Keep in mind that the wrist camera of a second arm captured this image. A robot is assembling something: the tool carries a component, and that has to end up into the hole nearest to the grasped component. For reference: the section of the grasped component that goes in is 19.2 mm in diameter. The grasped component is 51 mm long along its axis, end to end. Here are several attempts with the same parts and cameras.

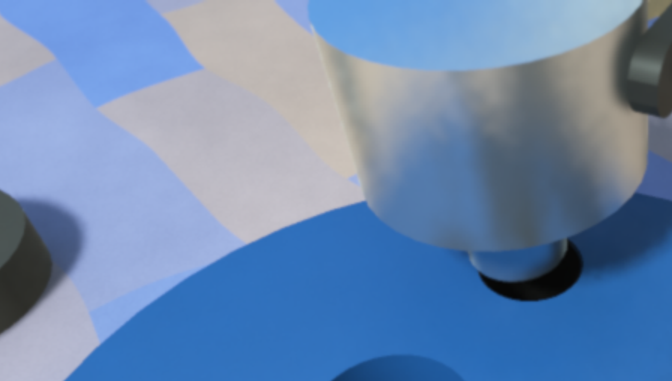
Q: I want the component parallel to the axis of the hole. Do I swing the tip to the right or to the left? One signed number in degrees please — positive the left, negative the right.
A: 4
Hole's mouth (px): [530, 263]
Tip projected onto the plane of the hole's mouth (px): [518, 259]
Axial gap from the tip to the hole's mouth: 0.26 cm

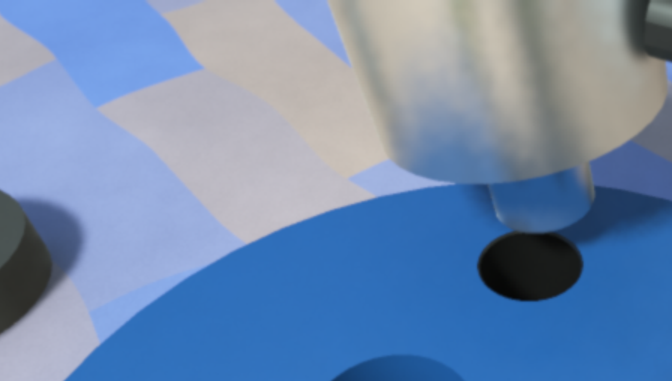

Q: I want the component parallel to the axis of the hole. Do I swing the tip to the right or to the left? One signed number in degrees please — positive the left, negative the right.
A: 10
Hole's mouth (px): [530, 263]
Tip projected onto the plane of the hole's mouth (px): [547, 247]
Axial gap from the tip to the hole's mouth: 1.09 cm

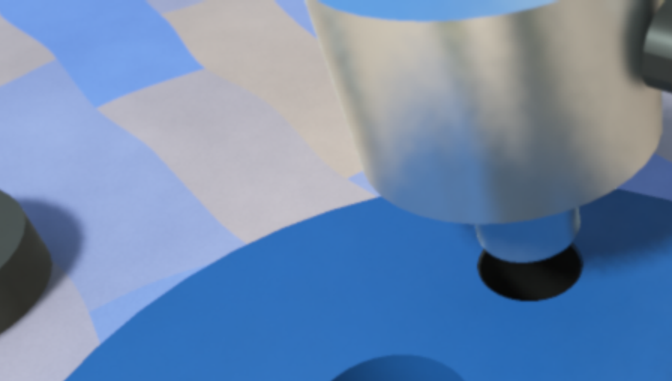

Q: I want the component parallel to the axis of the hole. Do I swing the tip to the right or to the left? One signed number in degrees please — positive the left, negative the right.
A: 6
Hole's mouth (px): [530, 263]
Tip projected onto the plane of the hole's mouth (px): [531, 271]
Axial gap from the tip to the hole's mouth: 1.05 cm

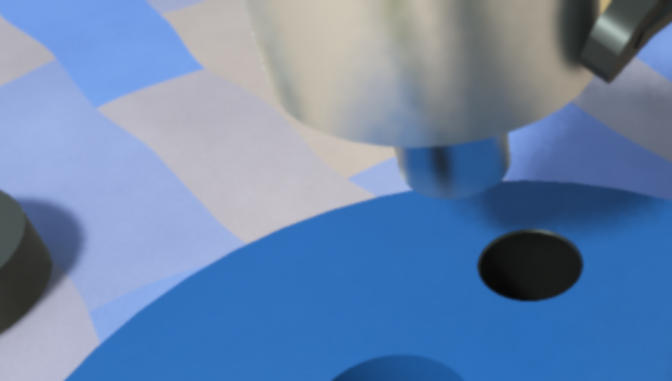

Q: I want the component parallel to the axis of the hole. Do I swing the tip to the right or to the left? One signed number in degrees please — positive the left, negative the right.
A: 2
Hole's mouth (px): [530, 263]
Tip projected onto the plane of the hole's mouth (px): [469, 268]
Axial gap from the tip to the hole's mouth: 2.39 cm

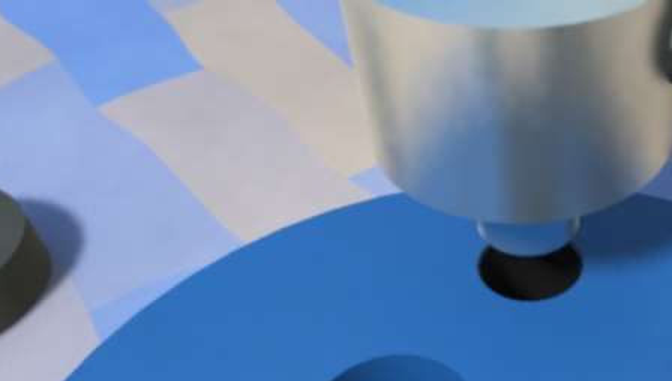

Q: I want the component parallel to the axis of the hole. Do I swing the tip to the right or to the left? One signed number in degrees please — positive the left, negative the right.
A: 0
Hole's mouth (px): [530, 263]
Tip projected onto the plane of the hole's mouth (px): [530, 263]
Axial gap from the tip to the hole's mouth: 1.03 cm

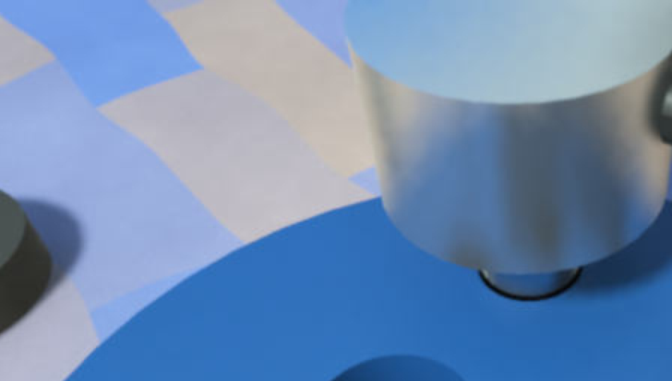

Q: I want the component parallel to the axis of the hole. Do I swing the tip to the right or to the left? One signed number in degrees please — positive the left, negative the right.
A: 0
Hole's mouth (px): [530, 263]
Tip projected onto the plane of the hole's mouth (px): [530, 264]
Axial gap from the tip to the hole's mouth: 0.02 cm
